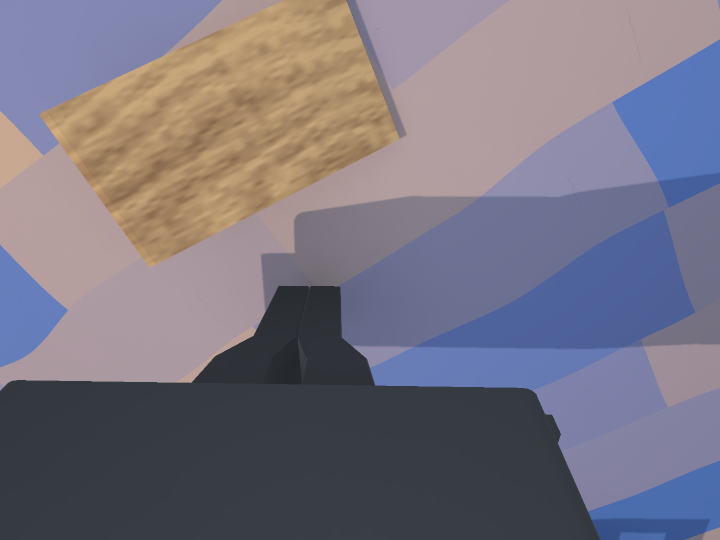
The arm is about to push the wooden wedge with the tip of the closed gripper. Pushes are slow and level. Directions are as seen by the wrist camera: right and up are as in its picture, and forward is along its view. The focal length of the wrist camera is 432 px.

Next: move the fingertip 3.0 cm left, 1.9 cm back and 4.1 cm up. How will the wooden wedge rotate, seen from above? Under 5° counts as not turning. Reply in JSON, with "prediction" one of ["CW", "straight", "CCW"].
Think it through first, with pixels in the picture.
The push goes from [311, 313] to [198, 176].
In the picture, it goes mostly up.
The center of mass is at [213, 139].
The push's line passes left of the center of mass.
Pushing up, left of the center of mass, turns it clockwise.
Answer: {"prediction": "CW"}

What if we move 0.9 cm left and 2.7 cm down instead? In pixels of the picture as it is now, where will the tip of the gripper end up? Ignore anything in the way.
[282, 394]

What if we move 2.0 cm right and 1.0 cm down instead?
[373, 343]
